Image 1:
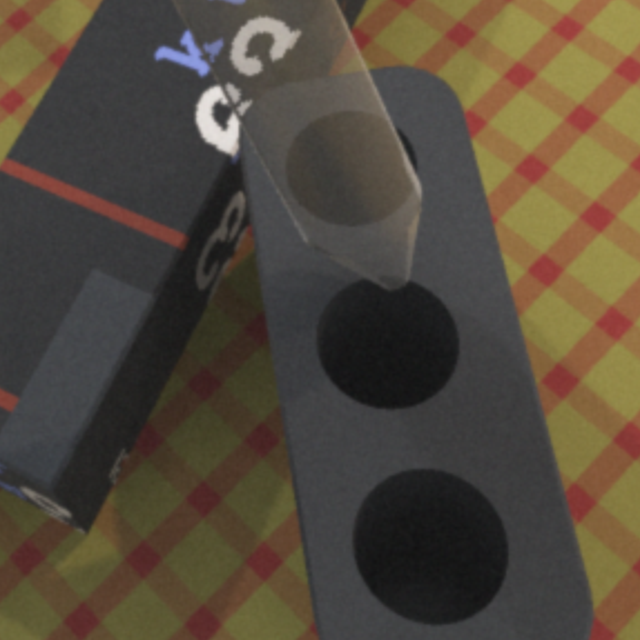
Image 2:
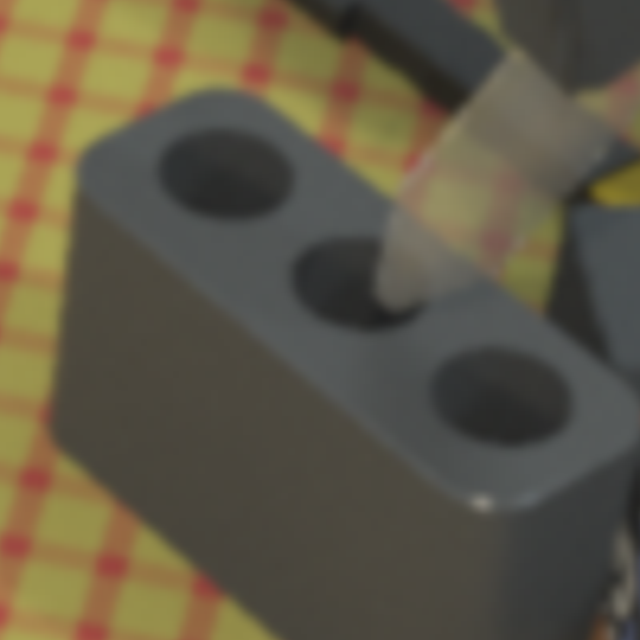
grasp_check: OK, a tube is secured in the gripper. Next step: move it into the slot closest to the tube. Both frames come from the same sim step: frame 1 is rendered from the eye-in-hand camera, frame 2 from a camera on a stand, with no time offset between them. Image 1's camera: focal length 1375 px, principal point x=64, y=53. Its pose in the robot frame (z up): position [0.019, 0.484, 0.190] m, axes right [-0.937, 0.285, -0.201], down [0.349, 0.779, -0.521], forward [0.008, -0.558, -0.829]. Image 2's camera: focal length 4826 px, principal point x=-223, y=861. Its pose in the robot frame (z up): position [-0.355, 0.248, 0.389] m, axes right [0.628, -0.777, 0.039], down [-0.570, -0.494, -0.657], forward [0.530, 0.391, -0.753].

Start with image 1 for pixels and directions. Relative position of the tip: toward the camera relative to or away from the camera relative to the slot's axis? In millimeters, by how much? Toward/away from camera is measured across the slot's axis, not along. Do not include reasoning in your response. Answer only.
away, 6.2 mm
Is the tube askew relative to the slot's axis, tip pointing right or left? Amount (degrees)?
right, 17°
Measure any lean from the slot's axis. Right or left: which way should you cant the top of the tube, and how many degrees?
Right, 17 degrees
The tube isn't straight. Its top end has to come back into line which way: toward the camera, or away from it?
toward
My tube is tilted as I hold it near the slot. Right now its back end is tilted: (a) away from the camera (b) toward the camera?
a
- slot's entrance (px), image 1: x=387, y=341
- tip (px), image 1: x=394, y=277
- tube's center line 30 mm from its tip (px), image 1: x=300, y=91
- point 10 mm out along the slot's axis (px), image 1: x=386, y=308
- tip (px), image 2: x=389, y=297
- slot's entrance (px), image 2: x=360, y=283
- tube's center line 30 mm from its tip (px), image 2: x=541, y=122
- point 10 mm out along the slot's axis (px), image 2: x=373, y=213
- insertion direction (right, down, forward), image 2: [-0.04, 0.66, 0.75]
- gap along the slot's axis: 3.3 mm
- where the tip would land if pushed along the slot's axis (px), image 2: x=385, y=320
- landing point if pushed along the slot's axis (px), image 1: x=394, y=288
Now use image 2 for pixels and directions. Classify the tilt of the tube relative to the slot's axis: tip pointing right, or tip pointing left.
left
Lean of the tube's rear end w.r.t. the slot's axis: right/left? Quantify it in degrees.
right, 24°
